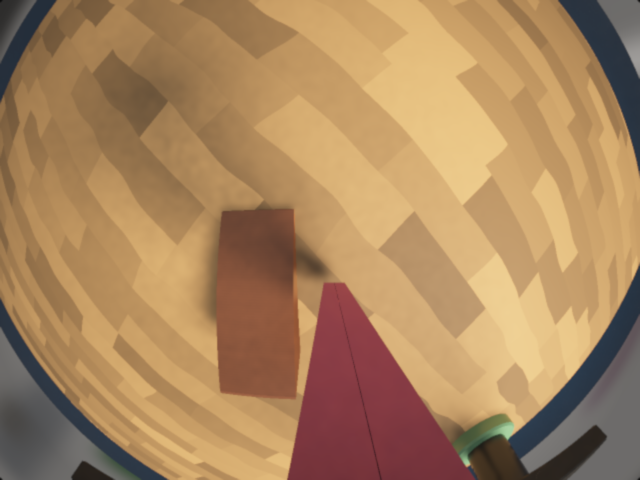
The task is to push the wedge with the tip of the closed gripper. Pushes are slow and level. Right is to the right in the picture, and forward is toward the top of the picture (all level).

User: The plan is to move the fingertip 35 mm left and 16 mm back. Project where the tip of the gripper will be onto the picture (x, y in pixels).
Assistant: (274, 312)

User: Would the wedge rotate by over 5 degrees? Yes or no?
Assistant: No

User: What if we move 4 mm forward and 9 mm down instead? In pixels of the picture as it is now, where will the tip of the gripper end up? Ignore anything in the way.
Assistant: (333, 276)
